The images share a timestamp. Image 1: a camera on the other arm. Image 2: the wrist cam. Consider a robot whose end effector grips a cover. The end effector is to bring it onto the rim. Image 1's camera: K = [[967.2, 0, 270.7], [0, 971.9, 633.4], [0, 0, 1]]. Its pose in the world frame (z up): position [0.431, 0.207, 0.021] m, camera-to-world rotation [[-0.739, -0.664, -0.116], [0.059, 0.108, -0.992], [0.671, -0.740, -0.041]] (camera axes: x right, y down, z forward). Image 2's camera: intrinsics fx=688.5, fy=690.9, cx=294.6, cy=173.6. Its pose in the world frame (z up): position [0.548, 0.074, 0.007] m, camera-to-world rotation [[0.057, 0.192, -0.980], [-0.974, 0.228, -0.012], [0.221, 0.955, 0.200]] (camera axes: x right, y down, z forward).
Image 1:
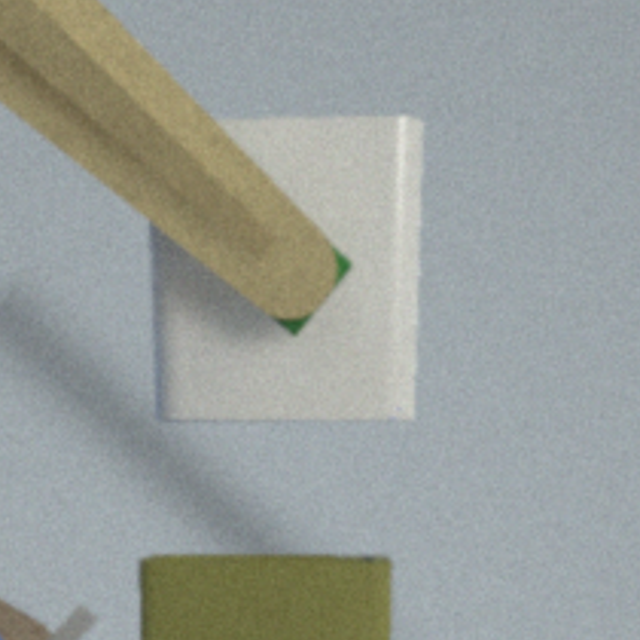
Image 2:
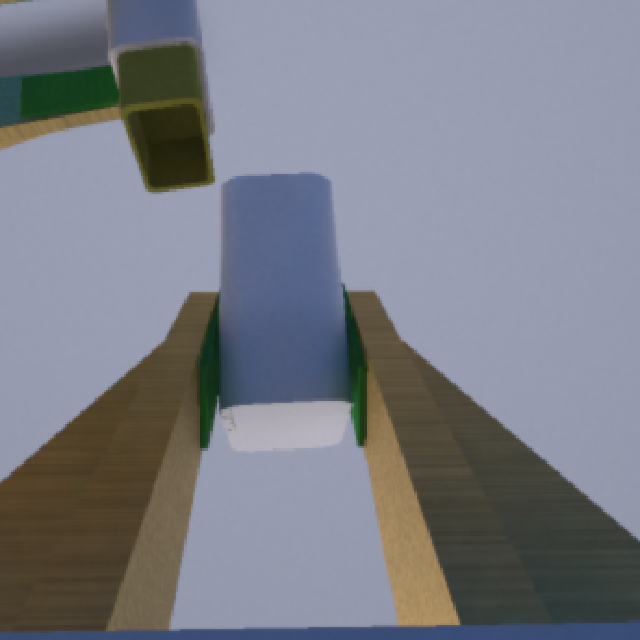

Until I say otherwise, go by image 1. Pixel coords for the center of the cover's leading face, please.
(285, 419)
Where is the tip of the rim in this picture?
(267, 557)
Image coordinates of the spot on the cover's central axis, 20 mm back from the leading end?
(285, 256)
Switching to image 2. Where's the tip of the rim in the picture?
(171, 149)
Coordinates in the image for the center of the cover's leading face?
(276, 223)
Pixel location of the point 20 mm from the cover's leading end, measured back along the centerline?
(282, 337)
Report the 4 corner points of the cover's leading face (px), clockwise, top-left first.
(217, 175), (333, 171), (323, 260), (231, 264)
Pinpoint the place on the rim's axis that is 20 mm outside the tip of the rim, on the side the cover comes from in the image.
(181, 249)
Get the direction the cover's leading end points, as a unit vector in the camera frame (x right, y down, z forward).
[-0.05, -0.85, 0.52]
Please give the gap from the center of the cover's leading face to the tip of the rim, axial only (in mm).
17.1
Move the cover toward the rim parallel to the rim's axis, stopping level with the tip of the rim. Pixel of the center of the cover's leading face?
(262, 141)
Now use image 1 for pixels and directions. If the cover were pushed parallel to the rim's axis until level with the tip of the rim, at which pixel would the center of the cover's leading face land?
(284, 550)
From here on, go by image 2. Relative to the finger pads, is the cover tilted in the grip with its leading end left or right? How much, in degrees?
2 deg left
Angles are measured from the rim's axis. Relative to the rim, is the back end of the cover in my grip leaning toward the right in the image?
No
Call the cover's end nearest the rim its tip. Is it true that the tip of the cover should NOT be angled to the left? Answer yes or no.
no
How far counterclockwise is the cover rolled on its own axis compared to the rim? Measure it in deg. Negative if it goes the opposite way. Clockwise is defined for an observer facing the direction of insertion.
0
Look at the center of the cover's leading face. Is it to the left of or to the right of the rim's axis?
Right
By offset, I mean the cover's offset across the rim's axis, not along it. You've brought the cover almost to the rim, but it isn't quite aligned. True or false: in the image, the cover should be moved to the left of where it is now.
True
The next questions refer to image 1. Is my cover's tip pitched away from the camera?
Yes.
